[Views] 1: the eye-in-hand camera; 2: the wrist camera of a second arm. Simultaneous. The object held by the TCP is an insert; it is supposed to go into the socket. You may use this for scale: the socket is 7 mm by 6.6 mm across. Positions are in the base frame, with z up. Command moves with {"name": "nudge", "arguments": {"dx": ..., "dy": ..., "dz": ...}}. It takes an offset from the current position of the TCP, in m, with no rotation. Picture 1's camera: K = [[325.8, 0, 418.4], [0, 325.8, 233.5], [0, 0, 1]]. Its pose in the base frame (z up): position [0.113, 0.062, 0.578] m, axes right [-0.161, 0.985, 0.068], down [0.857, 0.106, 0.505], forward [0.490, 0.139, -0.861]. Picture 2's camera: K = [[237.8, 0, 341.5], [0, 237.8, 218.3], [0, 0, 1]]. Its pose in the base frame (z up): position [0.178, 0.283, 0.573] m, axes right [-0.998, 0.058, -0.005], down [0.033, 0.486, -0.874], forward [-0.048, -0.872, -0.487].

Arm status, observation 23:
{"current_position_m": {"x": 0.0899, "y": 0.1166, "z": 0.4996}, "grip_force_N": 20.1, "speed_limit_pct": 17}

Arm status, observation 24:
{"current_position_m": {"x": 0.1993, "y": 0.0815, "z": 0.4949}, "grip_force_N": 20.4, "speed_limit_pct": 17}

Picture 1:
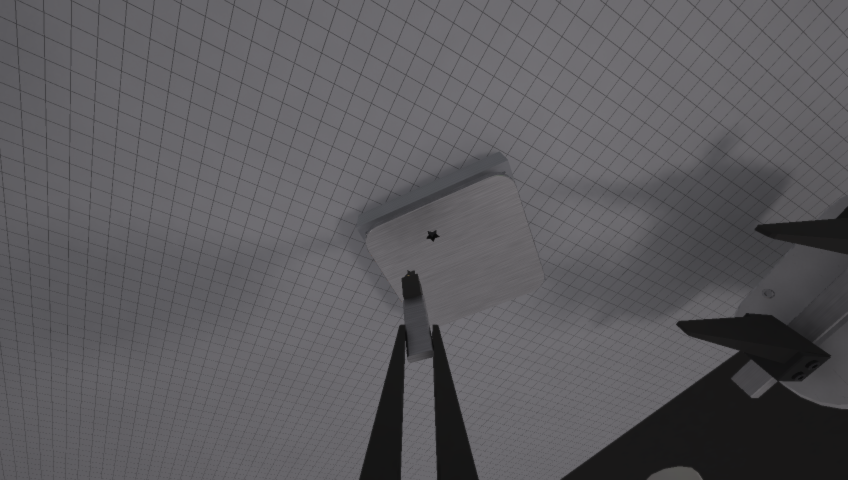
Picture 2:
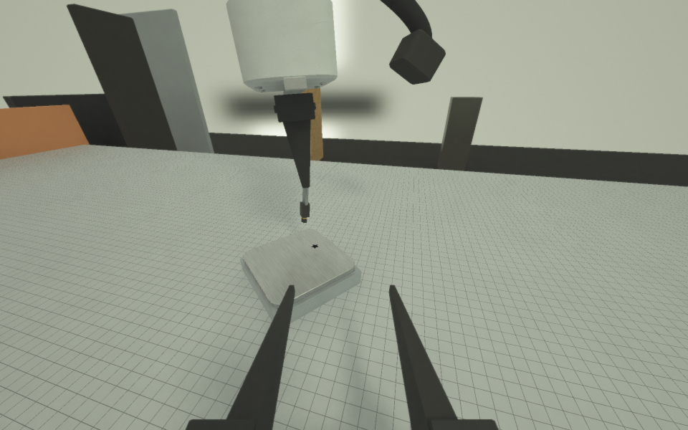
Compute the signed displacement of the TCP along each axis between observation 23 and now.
{"x": 0.1094, "y": -0.0351, "z": -0.0047}
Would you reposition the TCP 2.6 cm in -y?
{"name": "nudge", "arguments": {"dx": 0.0000, "dy": -0.0260, "dz": 0.0000}}
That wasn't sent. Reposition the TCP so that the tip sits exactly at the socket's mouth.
{"name": "nudge", "arguments": {"dx": -0.0095, "dy": 0.0110, "dz": -0.0215}}
